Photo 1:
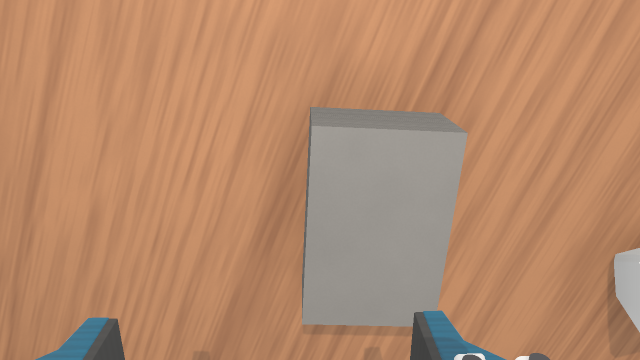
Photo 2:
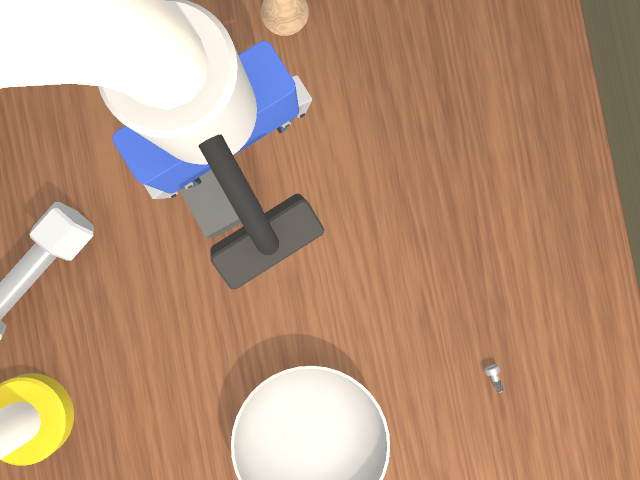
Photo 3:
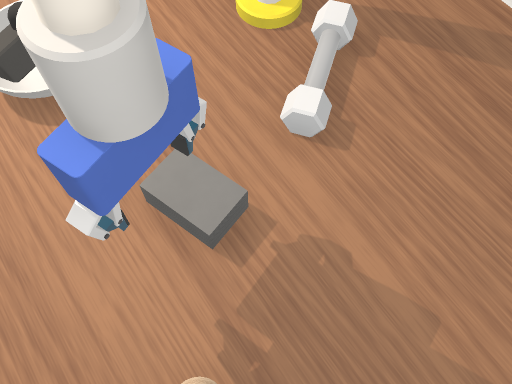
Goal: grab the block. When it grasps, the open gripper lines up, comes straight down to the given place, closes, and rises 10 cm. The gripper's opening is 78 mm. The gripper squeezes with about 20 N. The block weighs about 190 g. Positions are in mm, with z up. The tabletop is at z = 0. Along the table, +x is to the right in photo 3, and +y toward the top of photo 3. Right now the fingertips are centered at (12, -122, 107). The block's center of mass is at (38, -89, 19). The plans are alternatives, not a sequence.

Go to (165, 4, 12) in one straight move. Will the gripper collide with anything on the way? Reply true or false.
true

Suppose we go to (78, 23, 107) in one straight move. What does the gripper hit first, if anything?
Nothing

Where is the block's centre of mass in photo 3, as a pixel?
(195, 196)

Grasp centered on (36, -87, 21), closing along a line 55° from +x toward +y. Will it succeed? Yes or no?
Yes

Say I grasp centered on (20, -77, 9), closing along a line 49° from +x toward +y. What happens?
It's held firmly, and lifts cleanly.

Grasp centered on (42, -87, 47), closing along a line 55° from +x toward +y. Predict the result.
The fingers miss it, and close on air.
